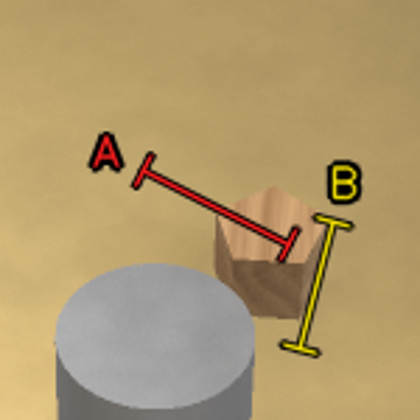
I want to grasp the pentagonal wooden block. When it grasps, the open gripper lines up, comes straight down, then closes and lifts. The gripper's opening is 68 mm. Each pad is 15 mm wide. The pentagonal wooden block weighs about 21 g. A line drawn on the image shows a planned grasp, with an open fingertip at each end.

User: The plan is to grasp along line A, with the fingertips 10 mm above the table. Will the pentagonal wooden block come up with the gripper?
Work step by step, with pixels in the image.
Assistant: Open fingertips: (143, 170) and (288, 244)
Way in: a finger hits the pentagonal wooden block at (279, 219).
Answer: No.
